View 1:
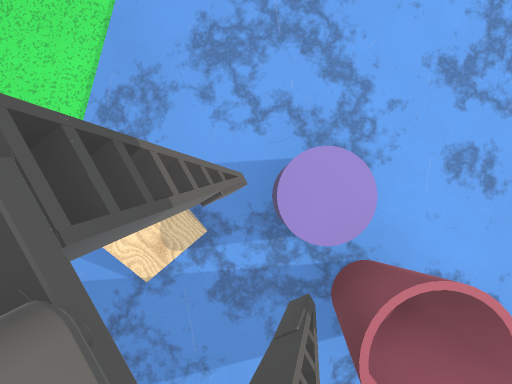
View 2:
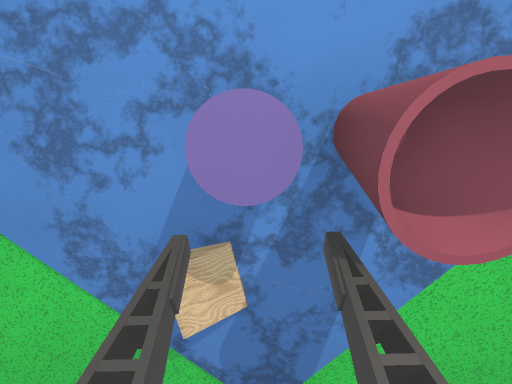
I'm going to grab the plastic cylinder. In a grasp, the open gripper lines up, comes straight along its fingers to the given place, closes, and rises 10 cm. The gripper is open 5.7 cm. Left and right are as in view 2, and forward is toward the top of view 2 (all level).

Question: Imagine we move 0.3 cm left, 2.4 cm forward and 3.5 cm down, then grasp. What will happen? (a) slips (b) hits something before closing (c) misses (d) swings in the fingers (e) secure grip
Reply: e

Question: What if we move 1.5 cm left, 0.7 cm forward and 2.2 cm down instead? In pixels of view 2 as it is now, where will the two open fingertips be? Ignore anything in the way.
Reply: (166, 207) and (283, 205)

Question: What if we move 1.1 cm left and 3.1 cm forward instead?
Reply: (154, 171) and (300, 168)

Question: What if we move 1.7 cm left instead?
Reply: (149, 243) and (283, 240)

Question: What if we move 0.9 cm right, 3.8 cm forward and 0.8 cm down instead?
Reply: (208, 149) and (348, 147)
